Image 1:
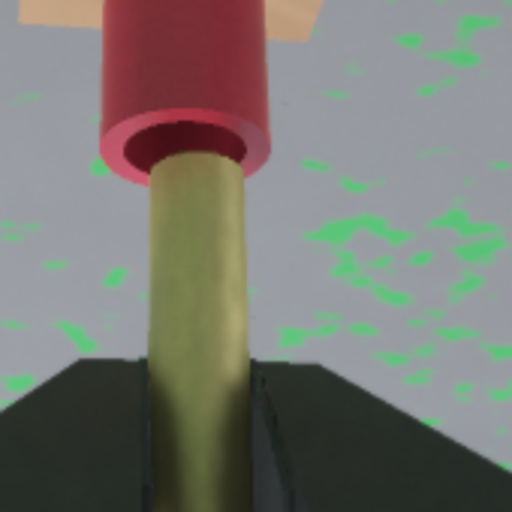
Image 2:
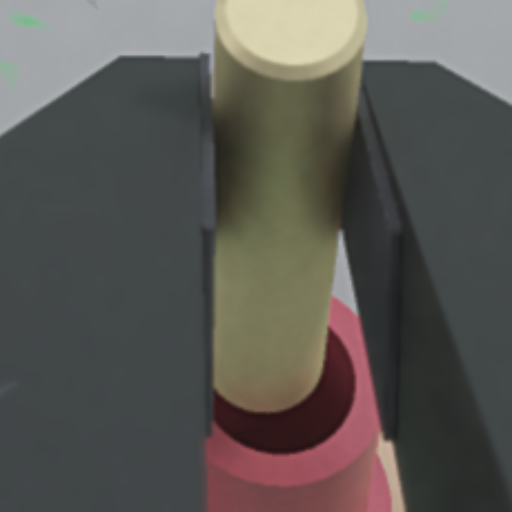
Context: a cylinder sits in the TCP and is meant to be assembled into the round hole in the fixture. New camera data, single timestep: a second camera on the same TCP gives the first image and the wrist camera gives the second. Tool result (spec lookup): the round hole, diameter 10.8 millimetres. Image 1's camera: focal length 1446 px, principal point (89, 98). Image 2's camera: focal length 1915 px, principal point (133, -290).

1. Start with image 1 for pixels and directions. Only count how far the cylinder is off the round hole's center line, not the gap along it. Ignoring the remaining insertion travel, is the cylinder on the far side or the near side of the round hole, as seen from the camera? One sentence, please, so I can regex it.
It is on the far side.

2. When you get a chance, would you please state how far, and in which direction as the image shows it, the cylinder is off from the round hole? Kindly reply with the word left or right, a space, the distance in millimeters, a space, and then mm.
right 1.0 mm

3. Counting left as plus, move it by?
1.0 mm
